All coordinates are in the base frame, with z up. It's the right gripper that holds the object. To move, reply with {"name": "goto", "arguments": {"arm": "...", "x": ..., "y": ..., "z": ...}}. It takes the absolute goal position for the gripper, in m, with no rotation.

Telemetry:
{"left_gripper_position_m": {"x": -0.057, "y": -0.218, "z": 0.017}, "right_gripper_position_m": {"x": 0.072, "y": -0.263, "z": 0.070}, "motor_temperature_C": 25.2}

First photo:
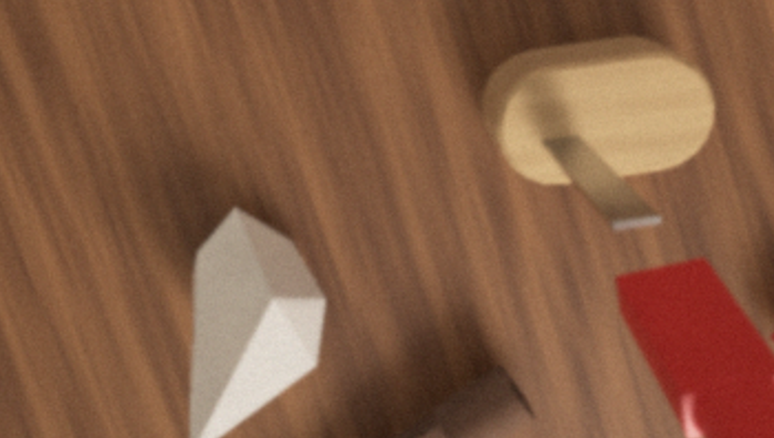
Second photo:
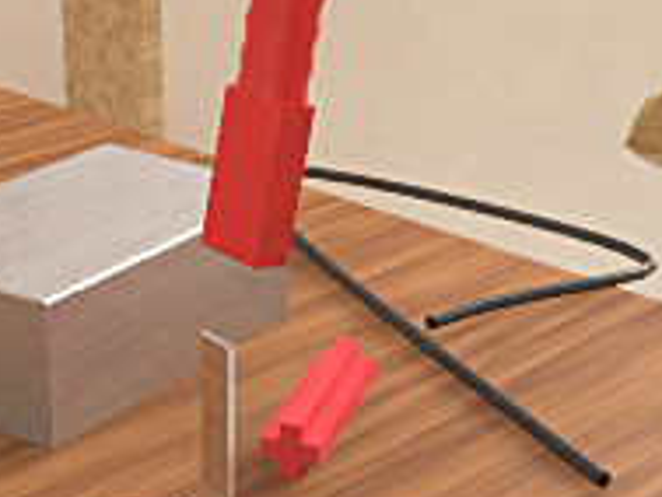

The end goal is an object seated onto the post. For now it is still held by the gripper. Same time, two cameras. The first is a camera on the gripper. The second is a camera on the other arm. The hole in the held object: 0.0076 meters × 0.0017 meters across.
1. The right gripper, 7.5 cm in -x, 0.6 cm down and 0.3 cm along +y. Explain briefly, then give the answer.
Now at {"x": 0.072, "y": -0.263, "z": 0.070}
Move by {"x": -0.075, "y": 0.003, "z": -0.006}
x: 0.072 - 0.075 = -0.003
y: -0.263 + 0.003 = -0.260
z: 0.070 - 0.006 = 0.064
Answer: {"name": "goto", "arguments": {"arm": "right", "x": -0.003, "y": -0.260, "z": 0.064}}
